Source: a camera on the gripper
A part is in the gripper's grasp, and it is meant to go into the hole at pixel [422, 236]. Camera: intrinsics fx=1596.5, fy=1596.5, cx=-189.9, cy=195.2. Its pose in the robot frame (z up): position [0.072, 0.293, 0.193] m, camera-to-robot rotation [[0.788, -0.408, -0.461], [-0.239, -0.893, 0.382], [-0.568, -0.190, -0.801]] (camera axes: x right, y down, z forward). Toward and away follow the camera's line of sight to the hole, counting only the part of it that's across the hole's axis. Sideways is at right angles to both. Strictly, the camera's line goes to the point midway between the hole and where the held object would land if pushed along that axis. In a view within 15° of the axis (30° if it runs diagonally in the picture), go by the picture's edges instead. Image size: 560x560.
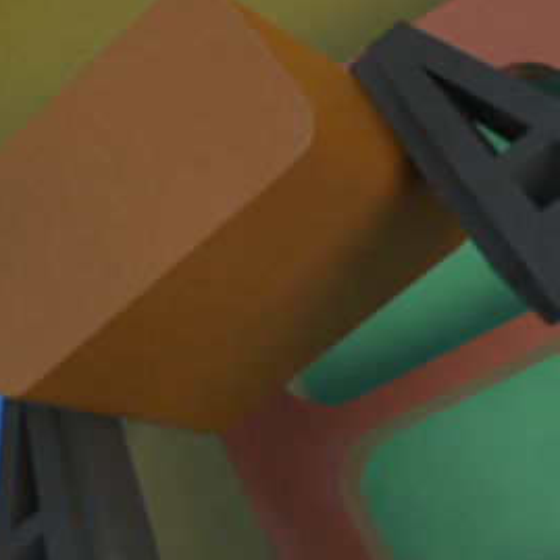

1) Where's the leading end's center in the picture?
(284, 265)
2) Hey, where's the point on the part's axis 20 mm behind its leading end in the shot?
(188, 227)
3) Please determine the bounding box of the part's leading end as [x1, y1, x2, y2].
[104, 75, 493, 450]
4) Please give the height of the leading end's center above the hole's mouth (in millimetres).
13.0
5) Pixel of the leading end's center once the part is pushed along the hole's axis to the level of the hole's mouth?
(324, 284)
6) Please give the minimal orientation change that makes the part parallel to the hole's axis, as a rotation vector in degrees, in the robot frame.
[3, 5, 0]
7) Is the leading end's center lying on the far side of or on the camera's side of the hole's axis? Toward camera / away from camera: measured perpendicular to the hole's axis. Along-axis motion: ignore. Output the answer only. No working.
far side
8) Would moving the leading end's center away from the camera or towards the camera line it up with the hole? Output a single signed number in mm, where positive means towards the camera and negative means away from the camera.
6.2
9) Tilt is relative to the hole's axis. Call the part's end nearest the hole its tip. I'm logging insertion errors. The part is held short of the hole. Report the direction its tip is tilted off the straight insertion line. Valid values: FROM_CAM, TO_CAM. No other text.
TO_CAM
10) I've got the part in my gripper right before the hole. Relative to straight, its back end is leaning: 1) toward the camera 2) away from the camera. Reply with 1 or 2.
2
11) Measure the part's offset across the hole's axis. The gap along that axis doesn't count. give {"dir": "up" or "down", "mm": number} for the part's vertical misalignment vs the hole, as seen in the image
{"dir": "down", "mm": 9.2}
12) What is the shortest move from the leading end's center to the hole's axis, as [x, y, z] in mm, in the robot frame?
[11.1, 0.7, 0.0]
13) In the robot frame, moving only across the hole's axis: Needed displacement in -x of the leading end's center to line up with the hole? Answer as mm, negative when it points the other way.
-11.1
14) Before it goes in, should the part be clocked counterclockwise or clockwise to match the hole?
clockwise
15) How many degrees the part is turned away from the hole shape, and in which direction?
9° counterclockwise
